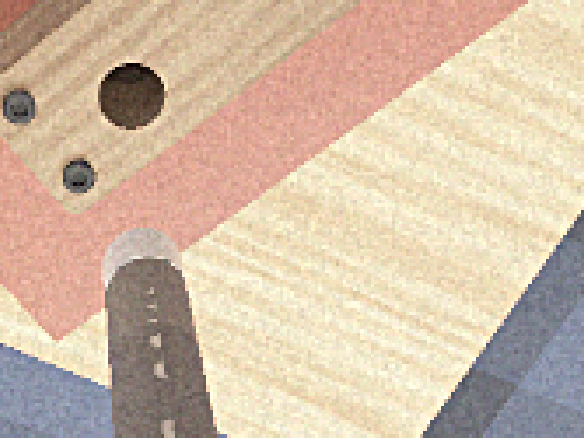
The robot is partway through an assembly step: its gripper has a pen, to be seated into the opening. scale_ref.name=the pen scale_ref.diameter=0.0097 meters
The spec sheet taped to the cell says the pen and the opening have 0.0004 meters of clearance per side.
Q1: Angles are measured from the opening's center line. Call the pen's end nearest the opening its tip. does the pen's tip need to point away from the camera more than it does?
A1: no
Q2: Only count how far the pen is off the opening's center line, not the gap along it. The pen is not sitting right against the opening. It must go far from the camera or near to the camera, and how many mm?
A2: Far from the camera, by 1 mm.
